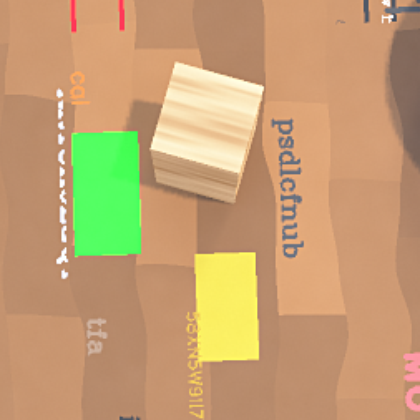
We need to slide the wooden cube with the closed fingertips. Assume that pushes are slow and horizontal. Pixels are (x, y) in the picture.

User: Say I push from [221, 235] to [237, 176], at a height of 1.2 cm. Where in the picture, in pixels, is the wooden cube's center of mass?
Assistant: [206, 137]

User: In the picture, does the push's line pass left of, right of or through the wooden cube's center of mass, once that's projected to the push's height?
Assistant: Right of it

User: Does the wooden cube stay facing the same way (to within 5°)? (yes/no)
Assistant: no
